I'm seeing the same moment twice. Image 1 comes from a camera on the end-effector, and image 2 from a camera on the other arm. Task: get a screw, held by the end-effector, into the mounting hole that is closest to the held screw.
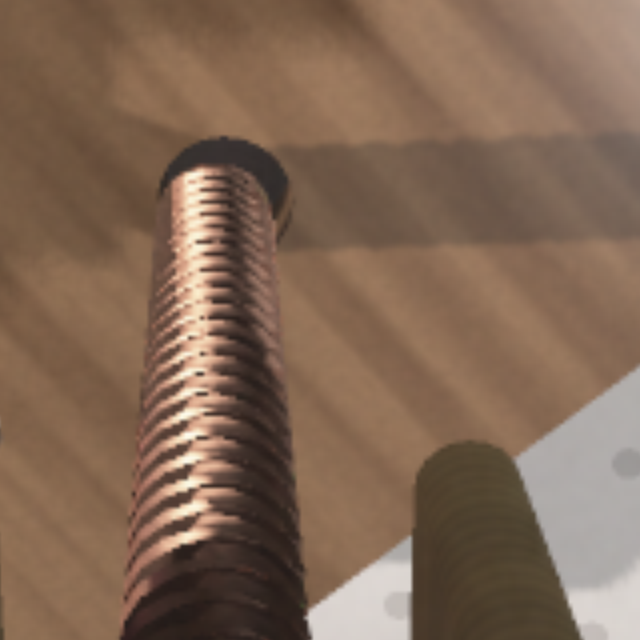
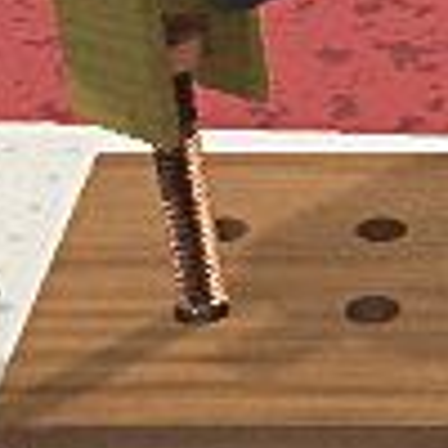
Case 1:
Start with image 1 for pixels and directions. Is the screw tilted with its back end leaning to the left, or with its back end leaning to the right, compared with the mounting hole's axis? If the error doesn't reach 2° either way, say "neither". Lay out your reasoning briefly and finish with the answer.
Leading end at (214, 213)
20 mm back along its center line: (214, 433)
If it were straight, that would be at (198, 402)
The difference has a component of 18.9 px to the right
At about 19.85 px/mm, that's 18.9 / 19.85 = 1.0 mm
Its back end leans asin(1.0 / 20) = 3° that way, so its leading end points to the left
So: right
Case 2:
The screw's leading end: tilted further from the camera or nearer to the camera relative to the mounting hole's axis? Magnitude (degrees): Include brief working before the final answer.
If it were straight, the screw would be seen about 27° from end-on
It's seen about 32° from end-on
Its back end leans 32 - 27 = 5° further from the camera, so its leading end points nearer to the camera
So: nearer, 5°
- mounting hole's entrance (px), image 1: (225, 201)
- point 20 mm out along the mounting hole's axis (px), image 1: (212, 381)
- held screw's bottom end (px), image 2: (202, 301)
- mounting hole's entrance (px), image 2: (200, 310)
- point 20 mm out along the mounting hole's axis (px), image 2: (193, 200)
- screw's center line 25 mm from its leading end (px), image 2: (179, 161)
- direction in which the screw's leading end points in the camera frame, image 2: [0.08, 0.93, 0.35]
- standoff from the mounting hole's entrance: 1.4 mm
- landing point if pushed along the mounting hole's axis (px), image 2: (203, 308)
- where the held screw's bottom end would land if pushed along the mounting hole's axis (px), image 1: (215, 203)
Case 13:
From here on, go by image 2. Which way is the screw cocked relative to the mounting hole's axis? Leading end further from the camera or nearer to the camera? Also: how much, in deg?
nearer, 2°
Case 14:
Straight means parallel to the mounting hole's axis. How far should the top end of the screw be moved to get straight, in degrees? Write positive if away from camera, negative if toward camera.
-2°
